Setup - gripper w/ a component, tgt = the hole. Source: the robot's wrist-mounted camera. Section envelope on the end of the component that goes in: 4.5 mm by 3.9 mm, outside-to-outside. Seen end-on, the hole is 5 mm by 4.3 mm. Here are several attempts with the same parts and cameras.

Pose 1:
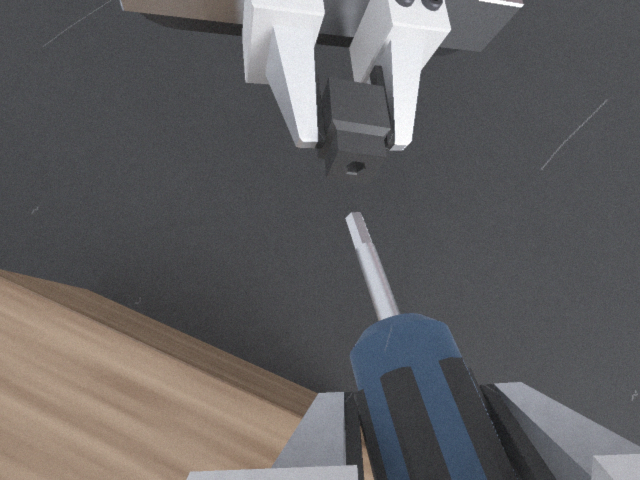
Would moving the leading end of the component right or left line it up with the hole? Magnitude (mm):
1.5 mm right

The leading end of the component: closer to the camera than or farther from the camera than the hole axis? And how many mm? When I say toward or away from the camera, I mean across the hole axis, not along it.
3.6 mm farther

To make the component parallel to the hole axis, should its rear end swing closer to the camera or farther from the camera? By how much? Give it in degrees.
12° farther

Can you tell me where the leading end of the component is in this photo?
[353, 217]

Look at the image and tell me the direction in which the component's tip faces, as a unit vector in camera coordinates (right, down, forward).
[-0.20, -0.76, 0.62]

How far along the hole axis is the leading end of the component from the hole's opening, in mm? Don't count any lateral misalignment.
11.8 mm

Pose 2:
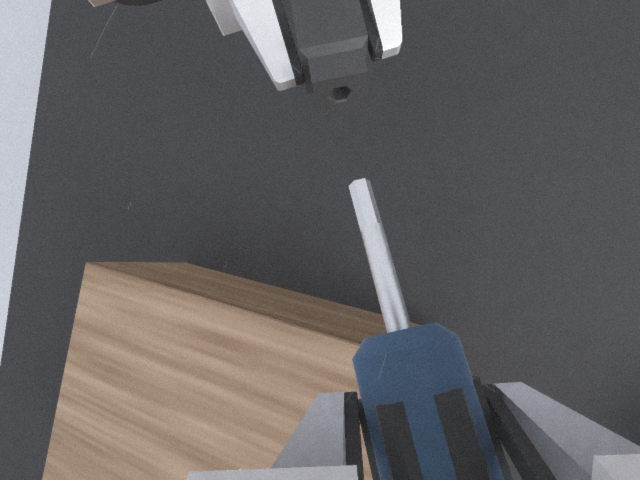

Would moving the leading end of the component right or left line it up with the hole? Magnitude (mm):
0.1 mm right

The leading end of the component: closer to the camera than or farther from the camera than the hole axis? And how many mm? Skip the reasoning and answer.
1.3 mm closer

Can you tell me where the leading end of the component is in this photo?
[359, 182]

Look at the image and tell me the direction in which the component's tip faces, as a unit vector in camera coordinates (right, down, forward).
[-0.21, -0.93, 0.30]

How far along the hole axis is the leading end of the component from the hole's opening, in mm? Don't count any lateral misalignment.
22.8 mm

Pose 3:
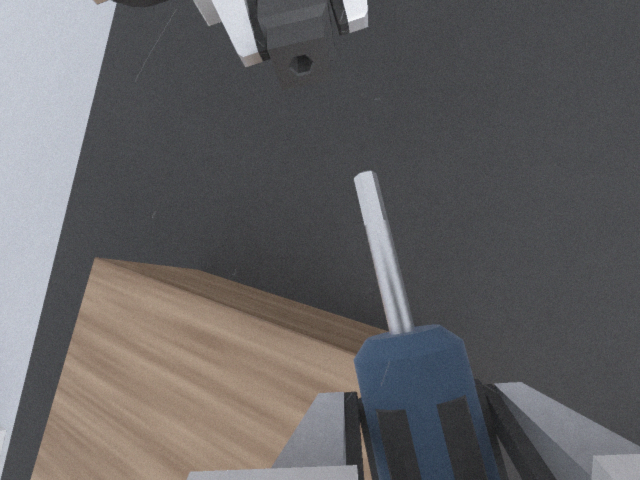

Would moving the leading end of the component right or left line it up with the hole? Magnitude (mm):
10.3 mm left

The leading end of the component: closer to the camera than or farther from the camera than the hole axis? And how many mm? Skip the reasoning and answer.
2.5 mm farther

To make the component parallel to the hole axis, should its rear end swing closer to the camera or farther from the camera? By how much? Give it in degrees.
12° closer

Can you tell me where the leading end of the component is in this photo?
[364, 174]

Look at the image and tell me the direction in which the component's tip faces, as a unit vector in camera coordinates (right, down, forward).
[-0.20, -0.96, 0.20]

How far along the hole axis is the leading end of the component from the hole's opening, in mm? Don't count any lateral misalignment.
28.3 mm

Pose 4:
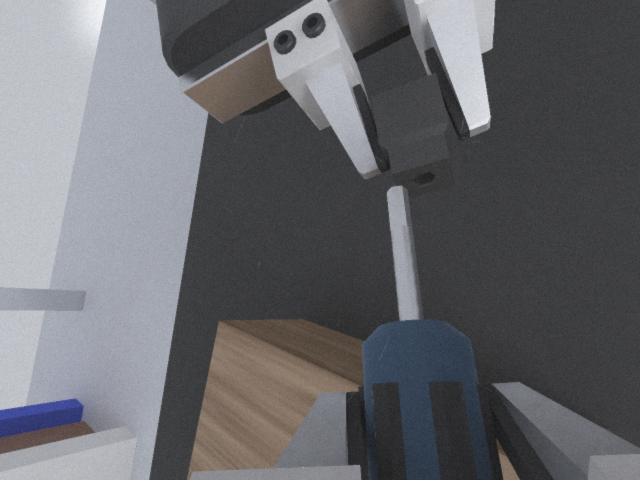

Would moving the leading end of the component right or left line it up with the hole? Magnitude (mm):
6.2 mm right

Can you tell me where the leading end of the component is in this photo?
[396, 190]

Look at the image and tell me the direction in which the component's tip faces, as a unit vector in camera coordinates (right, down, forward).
[0.00, -0.90, 0.43]

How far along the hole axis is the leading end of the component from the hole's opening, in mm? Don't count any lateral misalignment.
2.0 mm

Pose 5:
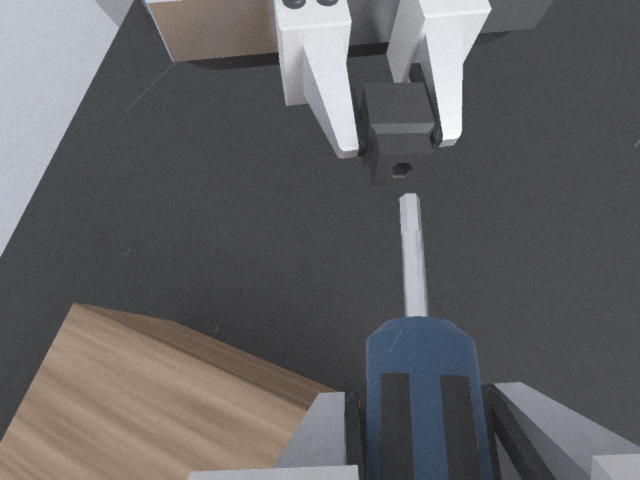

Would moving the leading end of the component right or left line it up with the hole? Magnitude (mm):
0.6 mm left

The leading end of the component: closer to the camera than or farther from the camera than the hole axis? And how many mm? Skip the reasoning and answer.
1.5 mm farther

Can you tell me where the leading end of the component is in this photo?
[409, 197]

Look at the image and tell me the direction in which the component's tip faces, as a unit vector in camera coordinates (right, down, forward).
[0.07, -0.86, 0.50]

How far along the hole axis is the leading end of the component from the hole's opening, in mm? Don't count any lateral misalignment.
7.1 mm

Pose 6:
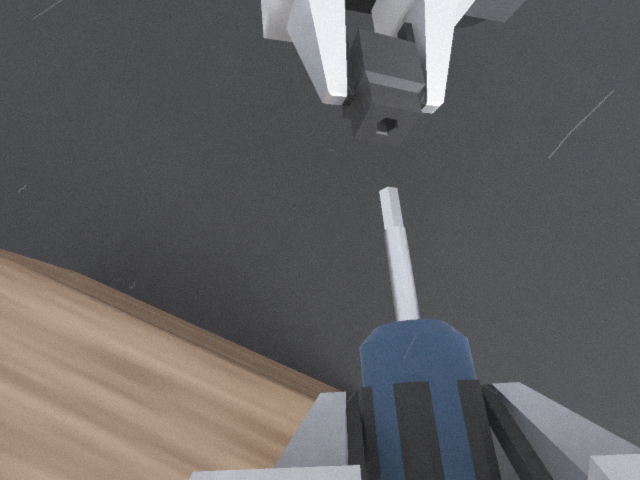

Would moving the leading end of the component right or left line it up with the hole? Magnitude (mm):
1.8 mm right

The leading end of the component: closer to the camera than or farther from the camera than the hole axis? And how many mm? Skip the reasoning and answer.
3.5 mm farther

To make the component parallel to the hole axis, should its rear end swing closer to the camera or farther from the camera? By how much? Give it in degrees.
0°

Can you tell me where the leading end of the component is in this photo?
[388, 191]

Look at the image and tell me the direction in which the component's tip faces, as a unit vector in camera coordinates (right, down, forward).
[-0.05, -0.90, 0.44]

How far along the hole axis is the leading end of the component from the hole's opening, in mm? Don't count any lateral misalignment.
15.2 mm

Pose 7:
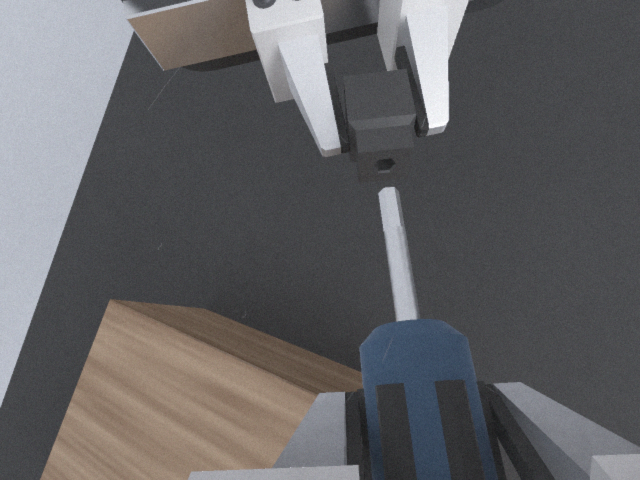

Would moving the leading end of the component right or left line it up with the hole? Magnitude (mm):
0.0 mm

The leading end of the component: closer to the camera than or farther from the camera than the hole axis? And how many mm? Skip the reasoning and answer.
0.0 mm

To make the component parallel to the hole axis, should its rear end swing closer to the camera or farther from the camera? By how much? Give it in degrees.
0°

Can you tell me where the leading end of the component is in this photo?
[388, 191]

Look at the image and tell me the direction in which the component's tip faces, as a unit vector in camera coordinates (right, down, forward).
[-0.05, -0.90, 0.44]

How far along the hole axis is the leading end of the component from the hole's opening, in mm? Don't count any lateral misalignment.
6.9 mm

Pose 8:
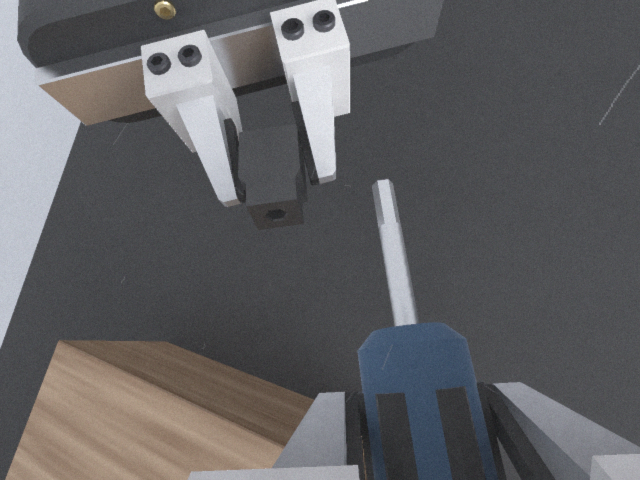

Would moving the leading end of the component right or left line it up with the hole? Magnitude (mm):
24.8 mm left

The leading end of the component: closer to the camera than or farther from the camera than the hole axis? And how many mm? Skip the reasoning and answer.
11.7 mm closer

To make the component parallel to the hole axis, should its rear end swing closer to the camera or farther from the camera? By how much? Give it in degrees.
8° closer

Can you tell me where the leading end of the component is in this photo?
[382, 183]

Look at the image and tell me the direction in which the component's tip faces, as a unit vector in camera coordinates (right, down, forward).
[-0.09, -0.93, 0.35]

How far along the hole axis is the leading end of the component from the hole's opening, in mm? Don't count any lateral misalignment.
2.9 mm
